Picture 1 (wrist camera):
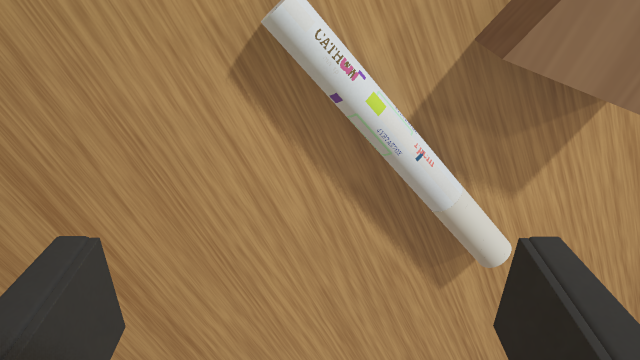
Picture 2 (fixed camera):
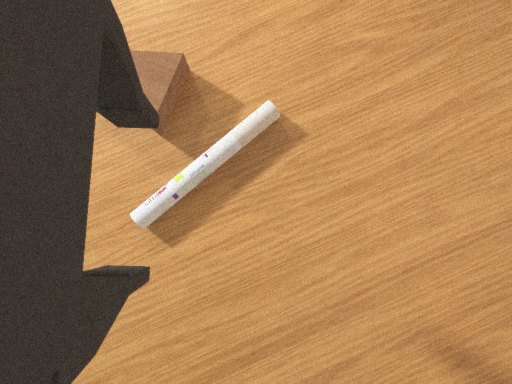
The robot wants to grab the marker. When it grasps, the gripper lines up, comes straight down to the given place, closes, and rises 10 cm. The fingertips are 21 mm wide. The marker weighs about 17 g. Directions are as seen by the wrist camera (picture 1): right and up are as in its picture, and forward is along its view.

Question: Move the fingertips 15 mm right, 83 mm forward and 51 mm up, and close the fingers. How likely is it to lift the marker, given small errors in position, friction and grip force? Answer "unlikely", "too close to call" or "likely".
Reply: too close to call

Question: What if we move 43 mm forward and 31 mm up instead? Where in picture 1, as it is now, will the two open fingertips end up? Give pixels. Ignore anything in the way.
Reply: (188, 130) and (438, 132)

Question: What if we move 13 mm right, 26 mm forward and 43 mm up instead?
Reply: (223, 71) and (513, 74)

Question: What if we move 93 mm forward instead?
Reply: (227, 227) and (404, 227)

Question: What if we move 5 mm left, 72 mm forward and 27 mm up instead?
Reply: (198, 152) and (400, 153)

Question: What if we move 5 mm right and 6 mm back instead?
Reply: (131, 292) and (551, 291)

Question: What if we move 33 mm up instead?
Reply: (114, 90) and (504, 93)

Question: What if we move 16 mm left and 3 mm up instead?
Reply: (22, 268) and (414, 268)
